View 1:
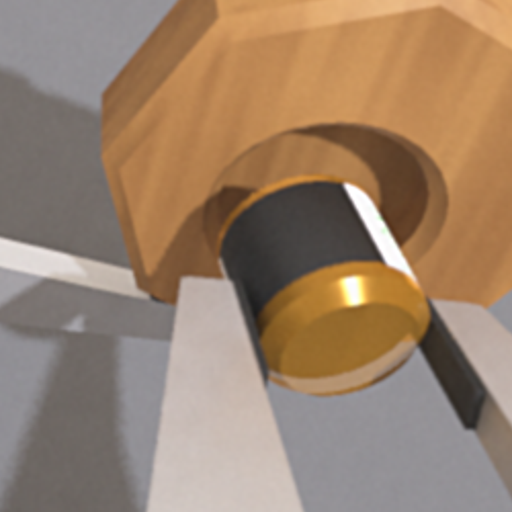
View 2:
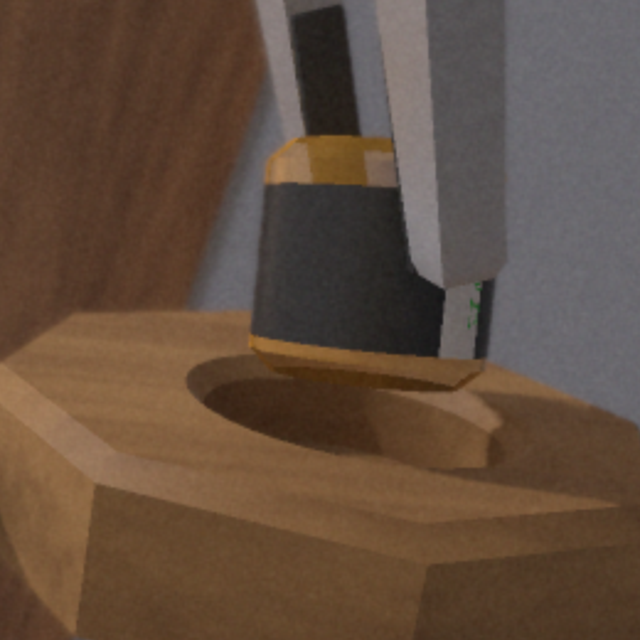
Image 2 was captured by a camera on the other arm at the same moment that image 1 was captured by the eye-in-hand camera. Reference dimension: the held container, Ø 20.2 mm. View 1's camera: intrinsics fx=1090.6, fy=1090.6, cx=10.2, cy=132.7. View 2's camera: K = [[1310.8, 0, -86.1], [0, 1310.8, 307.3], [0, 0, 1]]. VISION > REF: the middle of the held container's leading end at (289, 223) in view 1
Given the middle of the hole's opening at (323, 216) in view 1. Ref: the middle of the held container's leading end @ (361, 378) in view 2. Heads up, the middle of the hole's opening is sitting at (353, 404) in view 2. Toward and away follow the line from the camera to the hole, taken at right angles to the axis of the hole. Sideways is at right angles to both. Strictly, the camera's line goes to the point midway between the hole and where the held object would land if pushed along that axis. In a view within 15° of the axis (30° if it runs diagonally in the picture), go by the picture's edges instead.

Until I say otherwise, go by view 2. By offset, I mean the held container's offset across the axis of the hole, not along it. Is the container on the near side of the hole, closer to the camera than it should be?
Yes
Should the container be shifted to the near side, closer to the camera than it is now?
No
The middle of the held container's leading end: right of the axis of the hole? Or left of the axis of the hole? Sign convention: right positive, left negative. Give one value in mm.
0.3
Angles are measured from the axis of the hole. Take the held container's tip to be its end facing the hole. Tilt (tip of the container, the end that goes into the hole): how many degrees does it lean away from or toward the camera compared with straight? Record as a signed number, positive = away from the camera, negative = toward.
-10.4°
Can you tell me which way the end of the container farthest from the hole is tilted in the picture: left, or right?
Left
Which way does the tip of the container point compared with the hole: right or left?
Right
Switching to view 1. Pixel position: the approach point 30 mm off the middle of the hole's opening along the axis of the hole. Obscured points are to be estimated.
(365, 400)
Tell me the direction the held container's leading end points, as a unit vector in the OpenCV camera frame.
[-0.13, -0.63, 0.77]
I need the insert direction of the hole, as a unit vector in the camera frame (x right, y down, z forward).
[0.07, -0.62, 0.78]
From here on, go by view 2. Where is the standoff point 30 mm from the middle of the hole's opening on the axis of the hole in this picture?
(412, 86)
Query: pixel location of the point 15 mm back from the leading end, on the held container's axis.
(379, 212)
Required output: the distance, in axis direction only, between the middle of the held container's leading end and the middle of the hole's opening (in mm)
4.2
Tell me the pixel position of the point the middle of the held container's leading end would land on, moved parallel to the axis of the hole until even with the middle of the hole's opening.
(353, 422)
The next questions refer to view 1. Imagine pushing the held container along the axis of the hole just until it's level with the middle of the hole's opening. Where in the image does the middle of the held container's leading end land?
(285, 201)
